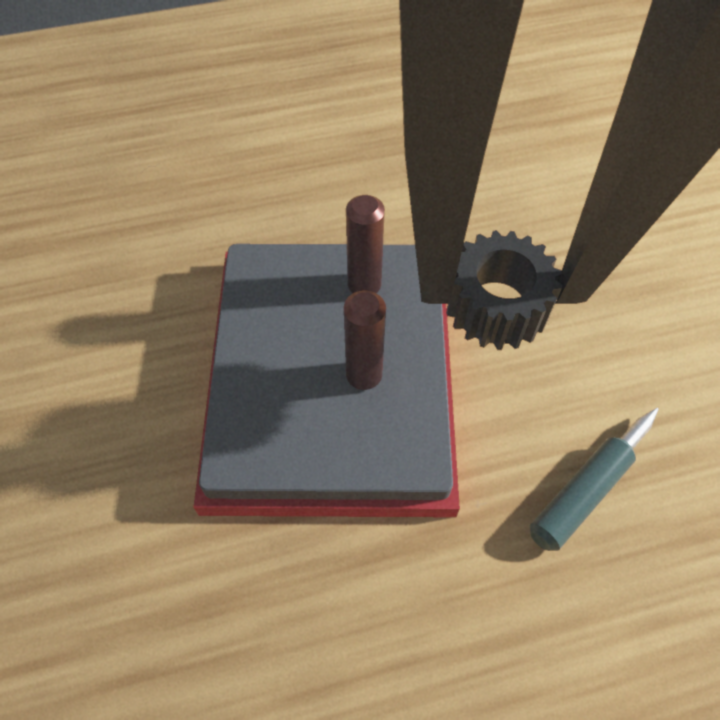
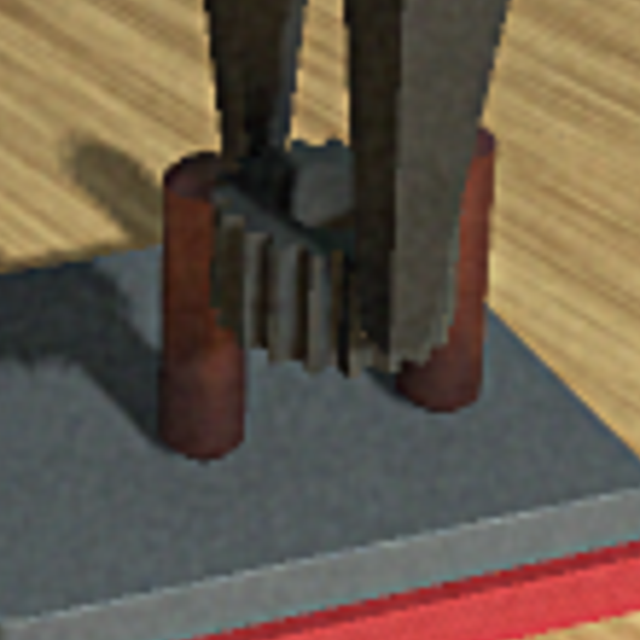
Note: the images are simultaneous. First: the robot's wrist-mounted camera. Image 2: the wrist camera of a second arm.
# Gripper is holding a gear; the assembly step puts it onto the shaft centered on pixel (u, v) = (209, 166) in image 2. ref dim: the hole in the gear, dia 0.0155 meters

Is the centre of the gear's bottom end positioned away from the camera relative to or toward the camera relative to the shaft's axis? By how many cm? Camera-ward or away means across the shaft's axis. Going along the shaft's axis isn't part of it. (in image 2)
3.28 cm toward

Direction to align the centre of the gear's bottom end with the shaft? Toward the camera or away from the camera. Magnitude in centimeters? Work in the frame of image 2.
3.28 cm away

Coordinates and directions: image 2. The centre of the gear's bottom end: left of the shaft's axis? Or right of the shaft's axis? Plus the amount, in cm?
1.58 cm right

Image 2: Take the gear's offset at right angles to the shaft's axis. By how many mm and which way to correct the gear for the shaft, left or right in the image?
15.8 mm left

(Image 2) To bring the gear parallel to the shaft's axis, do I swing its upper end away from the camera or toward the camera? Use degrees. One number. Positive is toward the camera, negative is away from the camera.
0

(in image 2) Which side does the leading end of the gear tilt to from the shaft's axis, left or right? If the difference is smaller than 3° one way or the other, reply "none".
none
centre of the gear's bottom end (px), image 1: (496,305)
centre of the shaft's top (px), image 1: (364,304)
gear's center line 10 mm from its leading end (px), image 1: (503,284)
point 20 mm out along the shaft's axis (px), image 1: (365,259)
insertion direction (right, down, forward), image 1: [0.00, 0.50, 0.87]
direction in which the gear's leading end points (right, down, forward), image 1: [0.00, 0.50, 0.87]
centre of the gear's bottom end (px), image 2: (331,308)
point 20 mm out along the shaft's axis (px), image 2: (213,27)
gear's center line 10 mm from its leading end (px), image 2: (334,233)
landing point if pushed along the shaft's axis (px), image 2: (331,309)
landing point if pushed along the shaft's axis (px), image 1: (496,306)
